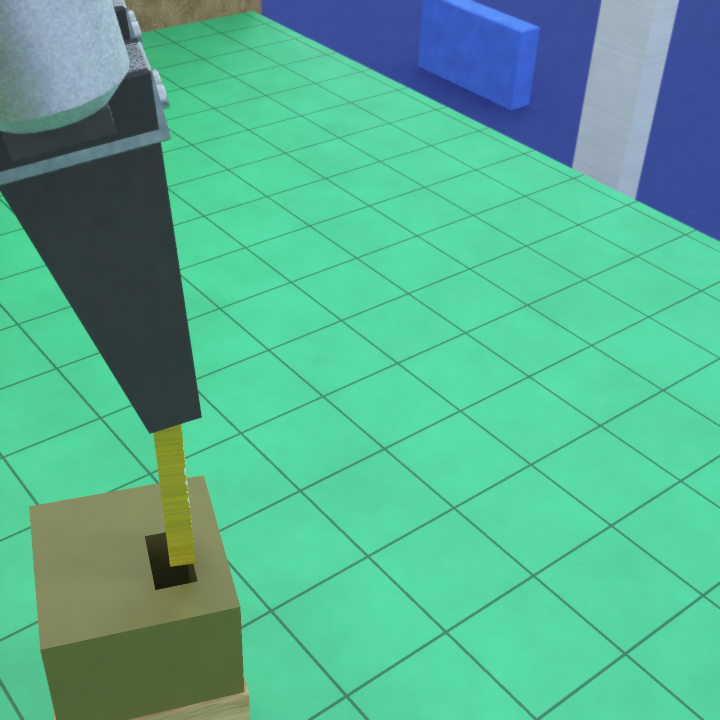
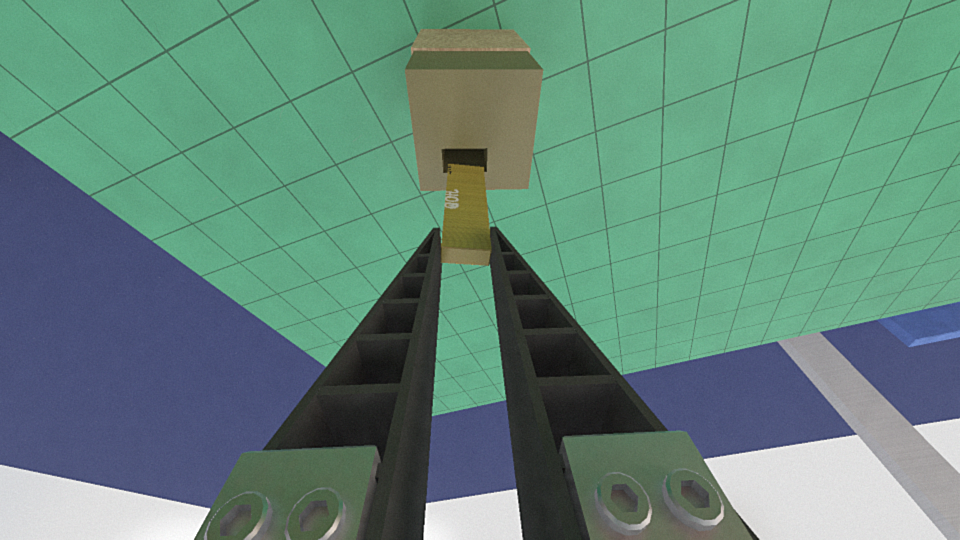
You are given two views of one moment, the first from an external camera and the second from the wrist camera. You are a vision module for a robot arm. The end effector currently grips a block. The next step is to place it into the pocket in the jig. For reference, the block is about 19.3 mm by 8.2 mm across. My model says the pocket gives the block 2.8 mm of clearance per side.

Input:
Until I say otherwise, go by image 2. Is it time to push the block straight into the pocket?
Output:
Not yet. Roll the block 6° anticlockwise, as seen from its rear end. Move the block 4 mm toward the viewer. Then guide it straight in.
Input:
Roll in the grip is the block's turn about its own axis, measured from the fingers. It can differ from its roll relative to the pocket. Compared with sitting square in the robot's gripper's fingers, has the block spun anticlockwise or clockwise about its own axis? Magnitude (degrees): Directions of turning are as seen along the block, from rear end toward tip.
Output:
6° clockwise
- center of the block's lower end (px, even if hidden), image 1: (181, 544)
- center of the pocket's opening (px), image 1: (170, 558)
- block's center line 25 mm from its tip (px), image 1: (175, 491)
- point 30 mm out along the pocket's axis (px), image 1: (163, 493)
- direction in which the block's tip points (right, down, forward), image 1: [-0.03, 0.79, 0.61]
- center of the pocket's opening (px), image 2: (464, 160)
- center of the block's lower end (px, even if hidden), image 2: (465, 172)
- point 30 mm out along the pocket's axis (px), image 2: (466, 187)
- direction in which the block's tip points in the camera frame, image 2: [-0.03, -0.67, 0.74]
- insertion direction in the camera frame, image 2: [-0.06, -0.68, 0.73]
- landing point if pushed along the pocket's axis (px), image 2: (465, 167)
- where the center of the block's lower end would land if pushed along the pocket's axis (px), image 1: (182, 555)
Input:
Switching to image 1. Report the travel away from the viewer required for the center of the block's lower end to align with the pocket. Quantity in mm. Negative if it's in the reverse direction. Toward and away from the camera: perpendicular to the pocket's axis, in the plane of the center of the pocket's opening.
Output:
-1
